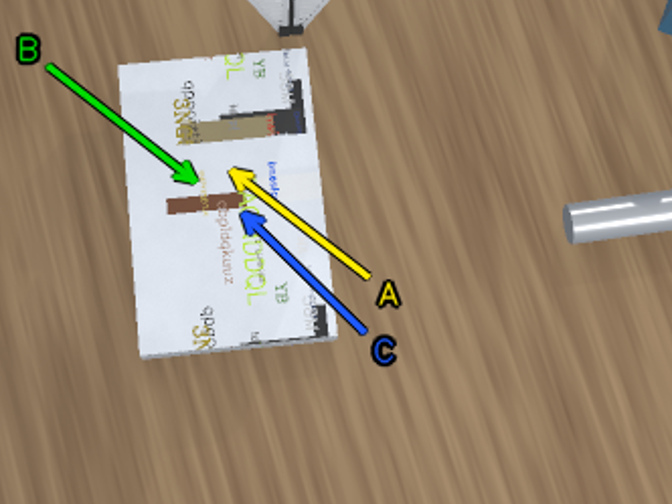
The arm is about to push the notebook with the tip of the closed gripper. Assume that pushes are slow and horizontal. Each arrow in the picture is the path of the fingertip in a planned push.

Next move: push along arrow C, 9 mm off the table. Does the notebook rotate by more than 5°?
Yes
